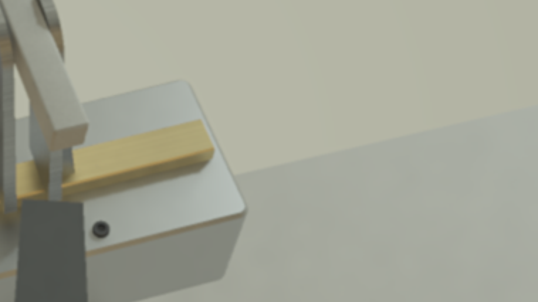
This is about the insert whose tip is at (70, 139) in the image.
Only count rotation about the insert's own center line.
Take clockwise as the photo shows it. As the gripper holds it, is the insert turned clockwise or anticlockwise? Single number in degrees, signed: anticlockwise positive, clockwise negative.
-5
